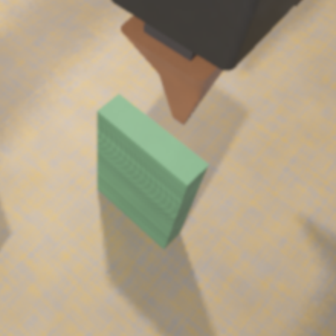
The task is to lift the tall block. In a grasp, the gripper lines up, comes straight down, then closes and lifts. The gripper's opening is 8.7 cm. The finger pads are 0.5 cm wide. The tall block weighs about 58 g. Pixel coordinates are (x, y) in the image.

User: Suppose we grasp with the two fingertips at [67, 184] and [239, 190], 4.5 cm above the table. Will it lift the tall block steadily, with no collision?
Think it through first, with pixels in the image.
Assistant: Way in: clear.
The fingers overlap it by 3.7 cm from their tips.
Width at the pads: 3.5 cm
Once gripped, the pads press on it head-on.
Weight: about 58 g
Center of mass: [143, 178], 1.0 cm horizontally from the middle of where it's gripped
The pads can hold that.
Answer: Yes
